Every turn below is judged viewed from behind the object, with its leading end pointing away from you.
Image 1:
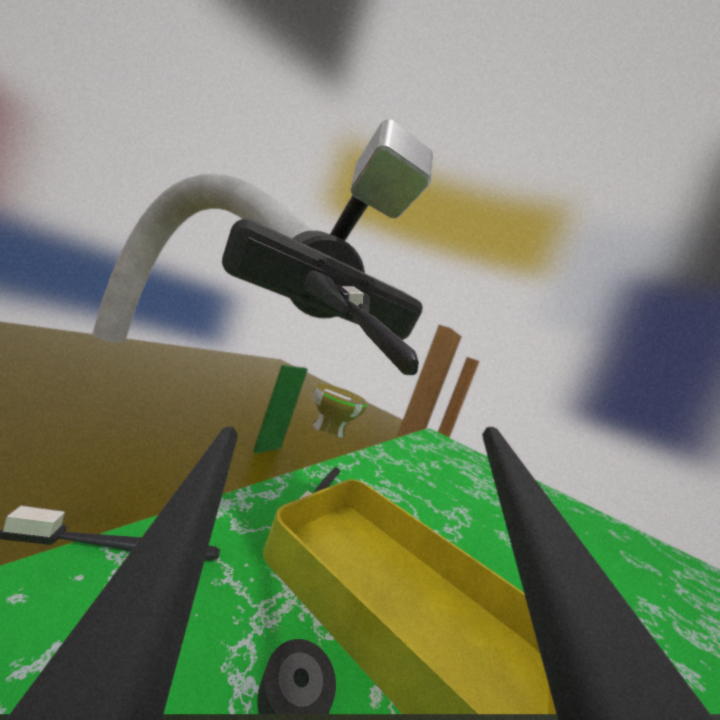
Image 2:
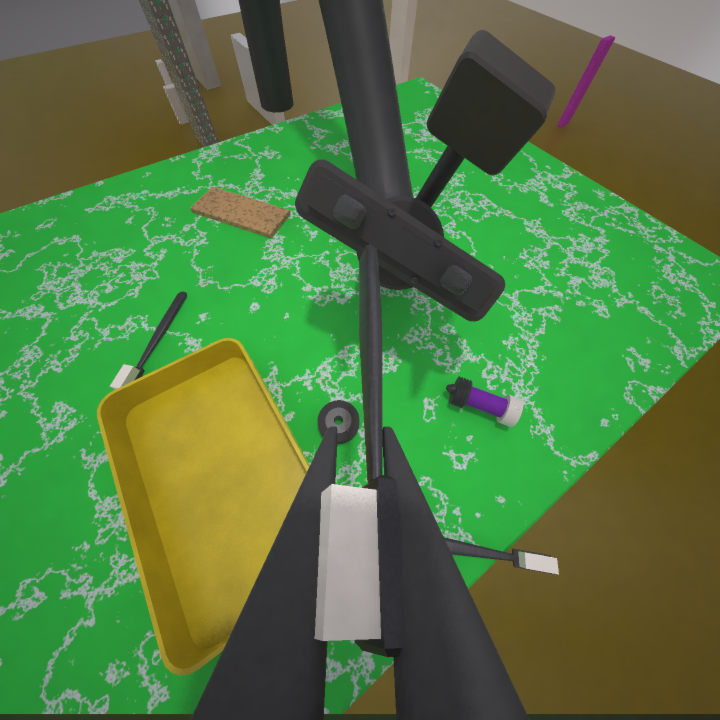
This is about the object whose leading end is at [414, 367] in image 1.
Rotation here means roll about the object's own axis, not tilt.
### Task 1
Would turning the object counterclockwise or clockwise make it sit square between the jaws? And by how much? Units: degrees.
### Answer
24 degrees counterclockwise

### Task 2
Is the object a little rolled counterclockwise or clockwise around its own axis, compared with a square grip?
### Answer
clockwise
